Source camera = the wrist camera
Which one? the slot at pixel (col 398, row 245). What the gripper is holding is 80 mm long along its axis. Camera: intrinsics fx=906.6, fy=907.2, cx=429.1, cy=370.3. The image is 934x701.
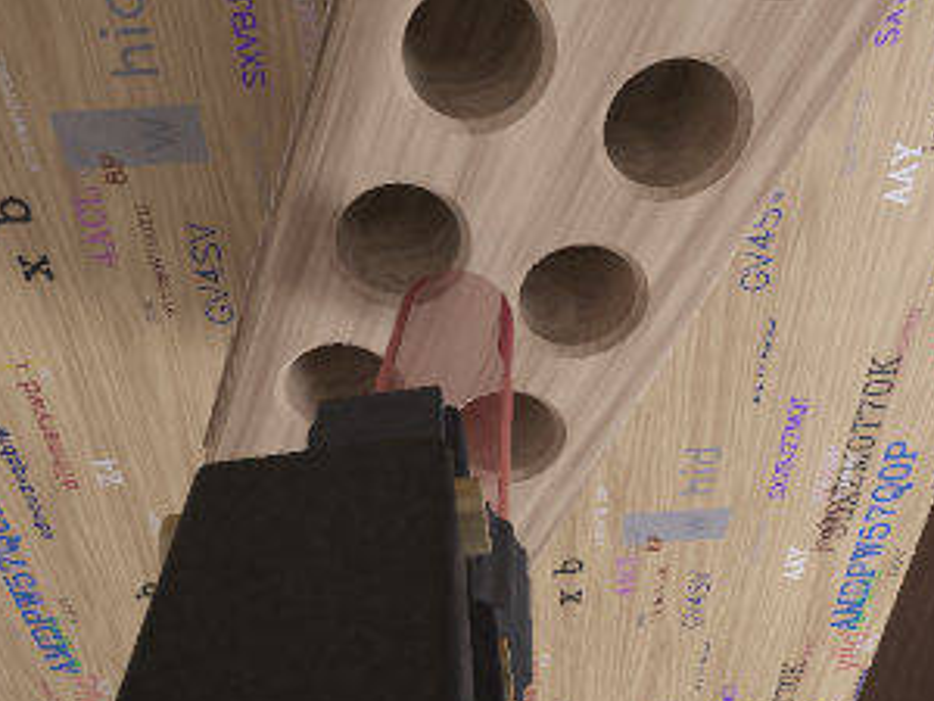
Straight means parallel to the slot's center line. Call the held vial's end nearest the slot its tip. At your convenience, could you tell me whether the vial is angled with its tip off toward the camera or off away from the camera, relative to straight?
Away
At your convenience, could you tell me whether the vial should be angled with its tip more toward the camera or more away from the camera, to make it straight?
Toward
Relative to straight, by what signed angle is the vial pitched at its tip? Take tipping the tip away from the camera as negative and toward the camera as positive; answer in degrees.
-10.2°
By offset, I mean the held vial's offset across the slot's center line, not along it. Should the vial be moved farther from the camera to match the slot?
No
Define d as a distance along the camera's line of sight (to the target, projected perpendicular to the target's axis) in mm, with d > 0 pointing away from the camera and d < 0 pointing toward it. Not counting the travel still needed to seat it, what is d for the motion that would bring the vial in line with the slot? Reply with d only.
-10.4
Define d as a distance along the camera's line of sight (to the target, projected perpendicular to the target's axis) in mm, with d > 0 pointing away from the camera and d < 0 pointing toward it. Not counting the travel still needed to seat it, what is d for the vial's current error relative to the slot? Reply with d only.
10.4
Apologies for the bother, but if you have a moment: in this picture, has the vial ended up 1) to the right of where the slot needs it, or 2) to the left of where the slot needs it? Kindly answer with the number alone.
1
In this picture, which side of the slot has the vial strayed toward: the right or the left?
It has strayed toward the right.
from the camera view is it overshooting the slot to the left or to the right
to the right
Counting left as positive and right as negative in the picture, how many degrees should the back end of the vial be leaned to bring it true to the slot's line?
-6.4°
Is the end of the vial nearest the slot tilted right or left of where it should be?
right
